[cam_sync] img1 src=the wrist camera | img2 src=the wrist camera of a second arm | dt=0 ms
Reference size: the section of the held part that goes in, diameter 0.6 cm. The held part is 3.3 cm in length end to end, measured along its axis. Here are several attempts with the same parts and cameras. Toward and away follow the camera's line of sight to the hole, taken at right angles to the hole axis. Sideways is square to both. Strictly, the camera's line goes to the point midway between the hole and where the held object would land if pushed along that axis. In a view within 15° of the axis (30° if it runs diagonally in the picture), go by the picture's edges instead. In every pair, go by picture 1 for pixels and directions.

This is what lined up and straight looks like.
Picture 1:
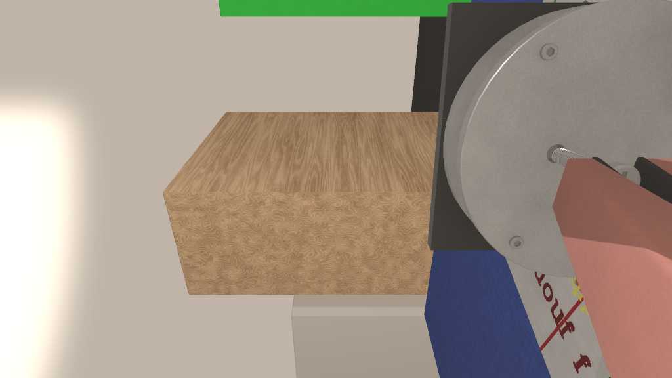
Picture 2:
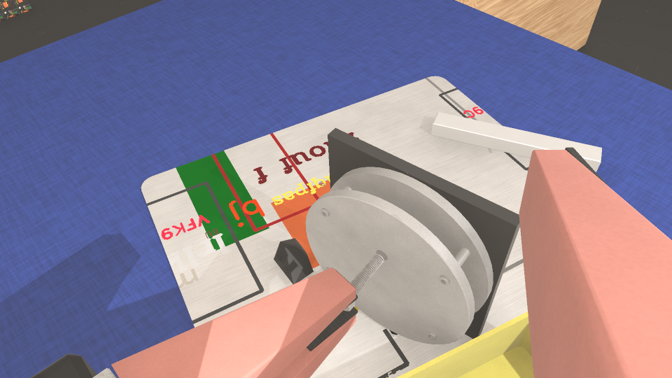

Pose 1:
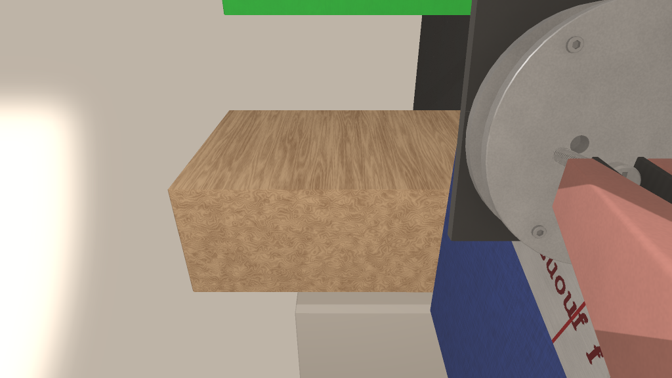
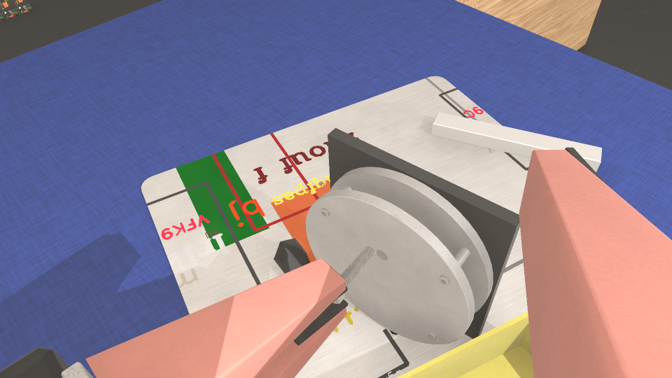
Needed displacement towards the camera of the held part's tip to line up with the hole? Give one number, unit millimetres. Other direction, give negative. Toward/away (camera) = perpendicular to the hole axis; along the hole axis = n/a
-9.2

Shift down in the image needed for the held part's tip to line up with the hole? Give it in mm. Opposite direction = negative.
-6.0

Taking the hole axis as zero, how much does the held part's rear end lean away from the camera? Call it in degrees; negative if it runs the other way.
0
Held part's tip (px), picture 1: x=560, y=154
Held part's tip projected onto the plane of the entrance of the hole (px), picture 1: x=550, y=149
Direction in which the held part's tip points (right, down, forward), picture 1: [0.01, -0.34, 0.94]

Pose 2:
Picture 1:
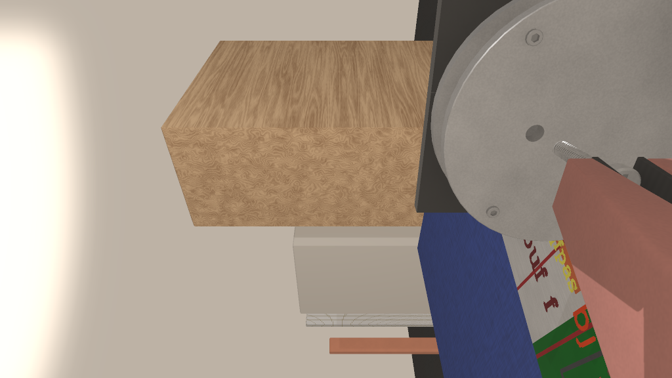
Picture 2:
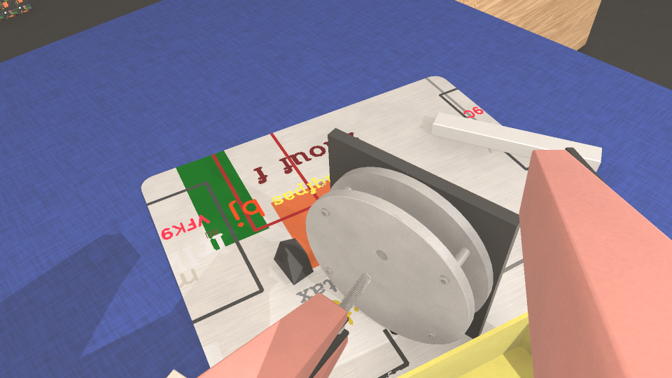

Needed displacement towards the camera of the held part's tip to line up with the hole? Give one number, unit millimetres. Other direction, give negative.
2.8
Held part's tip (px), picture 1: x=560, y=147
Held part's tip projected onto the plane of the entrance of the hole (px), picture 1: x=543, y=133
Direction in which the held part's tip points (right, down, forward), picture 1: [-0.01, -0.43, 0.90]

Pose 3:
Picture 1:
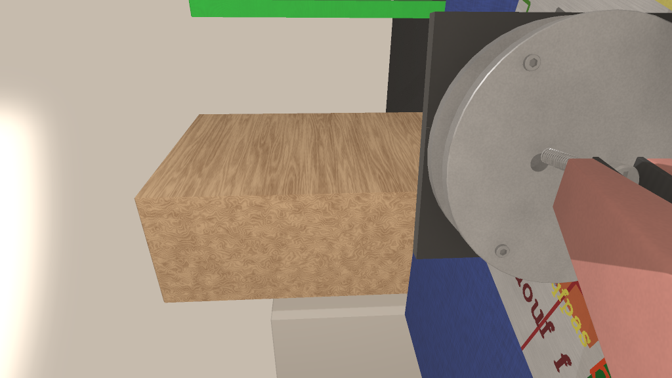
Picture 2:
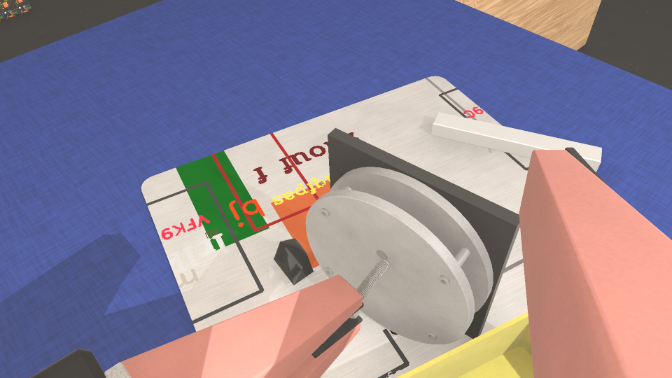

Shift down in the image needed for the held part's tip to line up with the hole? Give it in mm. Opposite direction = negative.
3.6

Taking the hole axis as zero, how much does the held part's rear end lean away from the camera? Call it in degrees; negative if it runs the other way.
4
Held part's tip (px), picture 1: x=547, y=155
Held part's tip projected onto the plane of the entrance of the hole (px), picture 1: x=543, y=153
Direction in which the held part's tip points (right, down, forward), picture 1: [-0.14, -0.33, 0.93]

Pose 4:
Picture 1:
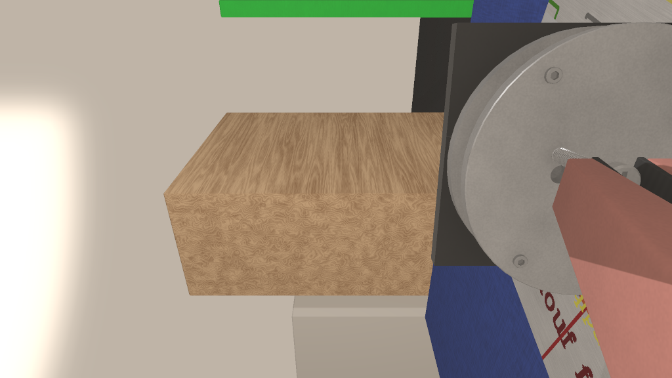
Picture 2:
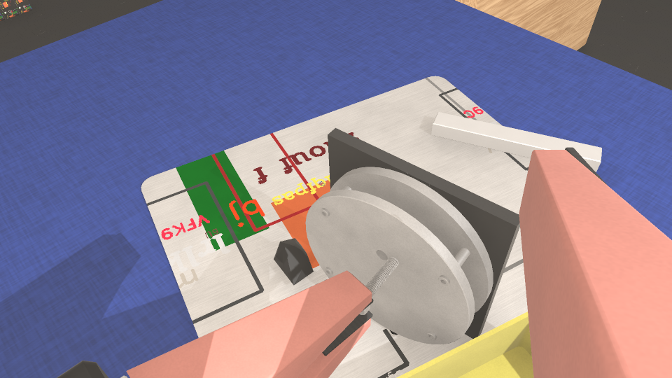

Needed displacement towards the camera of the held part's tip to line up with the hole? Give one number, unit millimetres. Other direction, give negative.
-5.1

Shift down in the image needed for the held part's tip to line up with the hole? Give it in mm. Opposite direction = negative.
6.0

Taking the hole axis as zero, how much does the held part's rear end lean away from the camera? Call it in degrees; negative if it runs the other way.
0
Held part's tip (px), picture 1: x=559, y=154
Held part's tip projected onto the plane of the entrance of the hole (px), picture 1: x=558, y=154
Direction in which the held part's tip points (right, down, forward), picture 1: [0.00, -0.34, 0.94]

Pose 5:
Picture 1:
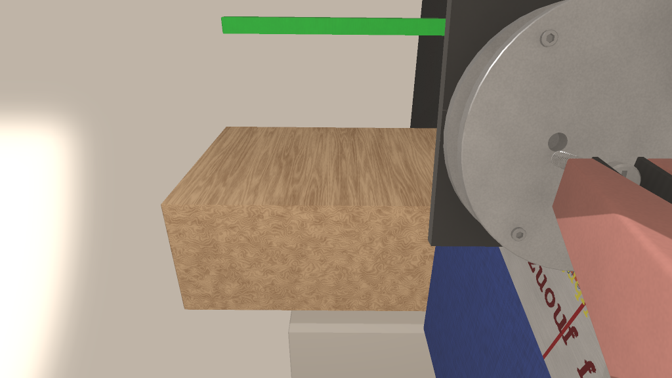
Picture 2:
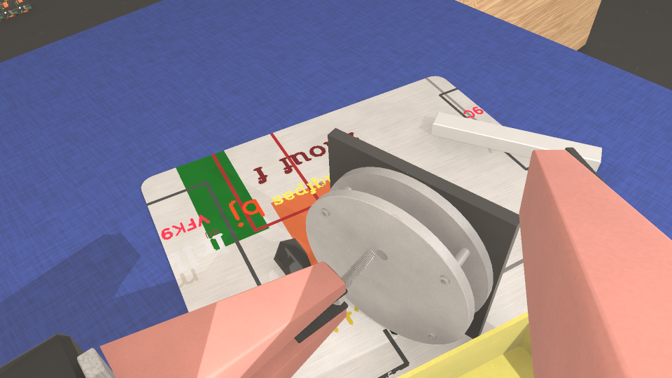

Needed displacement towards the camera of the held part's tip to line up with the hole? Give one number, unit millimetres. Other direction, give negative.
2.0

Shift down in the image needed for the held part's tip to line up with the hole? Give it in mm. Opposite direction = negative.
-5.2

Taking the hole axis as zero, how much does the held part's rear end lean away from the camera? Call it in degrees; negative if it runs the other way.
0
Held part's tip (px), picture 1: x=558, y=158
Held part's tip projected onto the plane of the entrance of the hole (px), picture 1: x=555, y=157
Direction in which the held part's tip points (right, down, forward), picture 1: [0.00, -0.29, 0.96]
